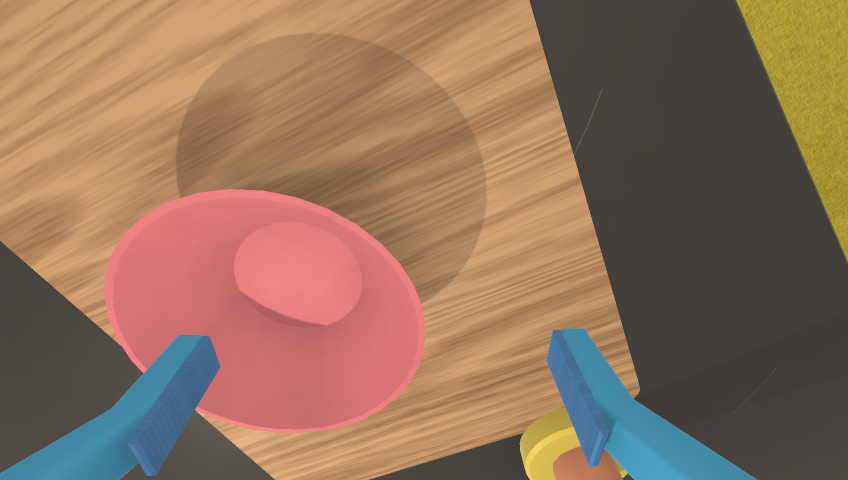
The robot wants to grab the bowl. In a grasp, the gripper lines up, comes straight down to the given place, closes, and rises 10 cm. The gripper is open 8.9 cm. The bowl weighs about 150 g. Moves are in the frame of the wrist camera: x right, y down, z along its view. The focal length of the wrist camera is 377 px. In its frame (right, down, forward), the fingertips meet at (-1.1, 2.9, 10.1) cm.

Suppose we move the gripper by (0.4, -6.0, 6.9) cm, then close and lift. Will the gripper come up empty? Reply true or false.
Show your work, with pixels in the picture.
Open fingertips: (309, 171) and (506, 169)
Their height above the table: 3.4 cm
Way in: a finger hits the bowl at (297, 197).
Answer: true

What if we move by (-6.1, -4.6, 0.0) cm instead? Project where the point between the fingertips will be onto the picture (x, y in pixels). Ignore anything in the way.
(156, 174)

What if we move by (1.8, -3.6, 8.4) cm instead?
(438, 226)
